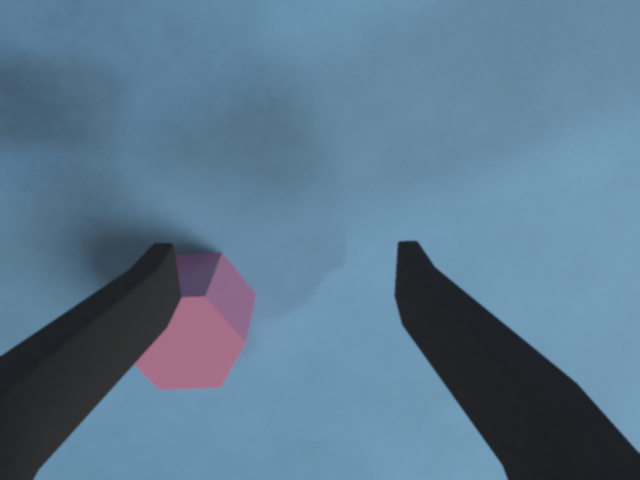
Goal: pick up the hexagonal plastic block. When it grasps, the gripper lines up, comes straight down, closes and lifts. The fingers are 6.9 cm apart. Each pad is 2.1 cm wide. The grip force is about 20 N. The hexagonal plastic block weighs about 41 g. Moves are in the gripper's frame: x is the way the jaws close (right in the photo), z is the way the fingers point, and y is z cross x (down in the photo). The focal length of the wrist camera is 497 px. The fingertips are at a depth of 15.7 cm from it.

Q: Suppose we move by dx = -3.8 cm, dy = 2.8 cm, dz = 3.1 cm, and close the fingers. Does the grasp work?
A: Yes
